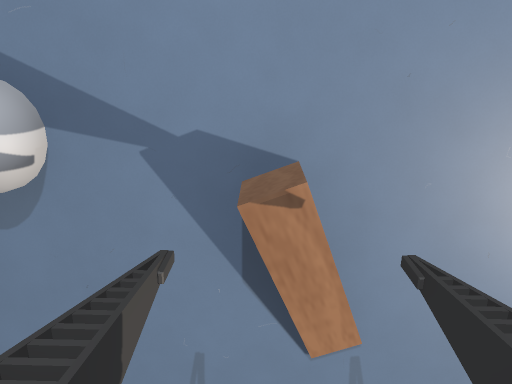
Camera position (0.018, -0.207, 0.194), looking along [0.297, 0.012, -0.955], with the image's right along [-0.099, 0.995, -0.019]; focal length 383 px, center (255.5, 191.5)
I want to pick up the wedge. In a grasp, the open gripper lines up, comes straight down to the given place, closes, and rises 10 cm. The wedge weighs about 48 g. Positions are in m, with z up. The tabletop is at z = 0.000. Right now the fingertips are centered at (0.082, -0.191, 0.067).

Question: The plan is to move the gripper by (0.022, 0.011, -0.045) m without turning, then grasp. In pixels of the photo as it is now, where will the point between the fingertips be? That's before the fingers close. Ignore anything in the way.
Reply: (298, 257)

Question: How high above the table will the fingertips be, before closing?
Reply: 0.021 m

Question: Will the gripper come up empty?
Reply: No

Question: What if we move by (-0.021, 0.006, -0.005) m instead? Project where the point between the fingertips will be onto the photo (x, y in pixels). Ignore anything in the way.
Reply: (310, 201)

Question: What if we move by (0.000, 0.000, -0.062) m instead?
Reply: (280, 203)

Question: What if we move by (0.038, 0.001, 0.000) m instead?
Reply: (276, 344)

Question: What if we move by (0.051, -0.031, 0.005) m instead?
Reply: (192, 372)
